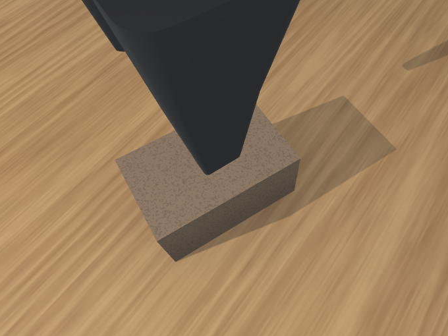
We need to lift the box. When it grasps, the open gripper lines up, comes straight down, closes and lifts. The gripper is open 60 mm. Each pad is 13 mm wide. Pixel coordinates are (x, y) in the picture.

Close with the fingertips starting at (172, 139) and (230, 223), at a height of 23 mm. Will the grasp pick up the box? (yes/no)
yes
